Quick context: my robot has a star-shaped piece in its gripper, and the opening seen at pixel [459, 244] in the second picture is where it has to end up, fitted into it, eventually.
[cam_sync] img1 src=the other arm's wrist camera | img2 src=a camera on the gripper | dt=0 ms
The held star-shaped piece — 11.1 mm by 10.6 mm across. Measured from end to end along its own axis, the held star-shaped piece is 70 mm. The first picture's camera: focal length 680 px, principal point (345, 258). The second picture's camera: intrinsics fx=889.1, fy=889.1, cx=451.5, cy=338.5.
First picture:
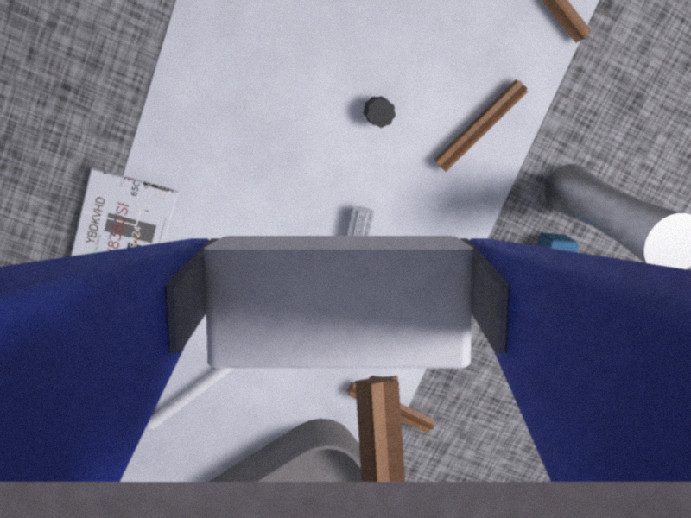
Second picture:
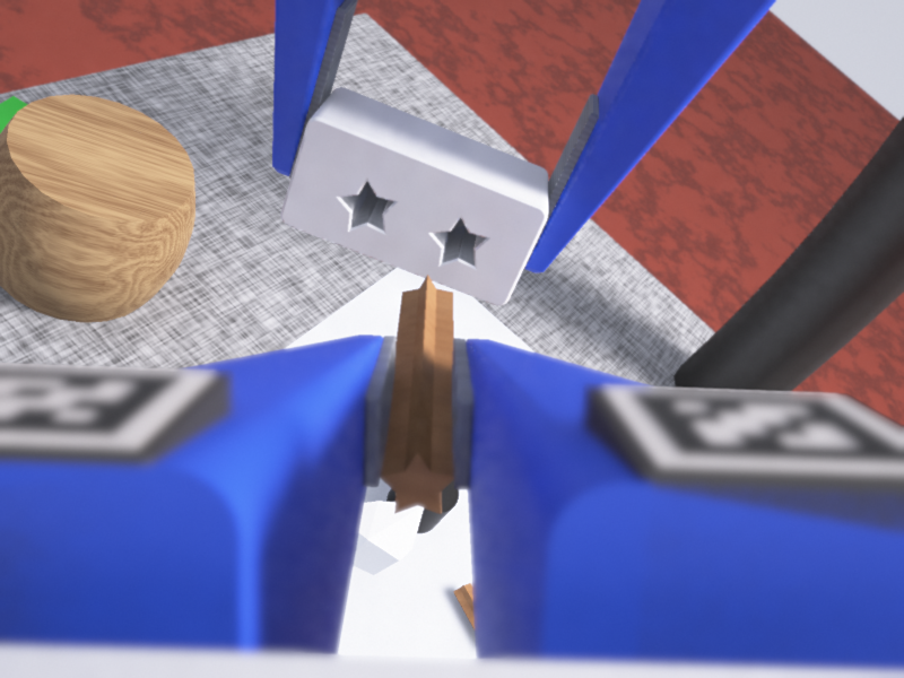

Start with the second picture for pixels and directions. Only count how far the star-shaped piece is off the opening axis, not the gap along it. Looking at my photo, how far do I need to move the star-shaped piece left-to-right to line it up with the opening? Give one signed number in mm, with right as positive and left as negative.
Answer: +4 mm
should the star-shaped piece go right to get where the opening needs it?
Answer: yes
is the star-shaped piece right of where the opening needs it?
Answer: no
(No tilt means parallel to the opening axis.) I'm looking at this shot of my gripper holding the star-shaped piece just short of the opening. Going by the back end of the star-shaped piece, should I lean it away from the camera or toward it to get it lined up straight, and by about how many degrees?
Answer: Away from the camera, 6°
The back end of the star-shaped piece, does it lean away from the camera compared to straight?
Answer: No
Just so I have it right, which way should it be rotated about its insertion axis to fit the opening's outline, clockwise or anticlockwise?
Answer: Clockwise
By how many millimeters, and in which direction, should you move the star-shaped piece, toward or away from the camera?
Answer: 10 mm toward the camera
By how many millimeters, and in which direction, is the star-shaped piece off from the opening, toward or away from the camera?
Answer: 10 mm away from the camera
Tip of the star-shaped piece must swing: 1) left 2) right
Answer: 2
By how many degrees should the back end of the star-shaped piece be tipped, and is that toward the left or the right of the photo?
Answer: 5°, toward the left.
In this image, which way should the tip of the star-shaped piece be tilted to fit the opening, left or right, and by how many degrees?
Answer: Right, 5 degrees
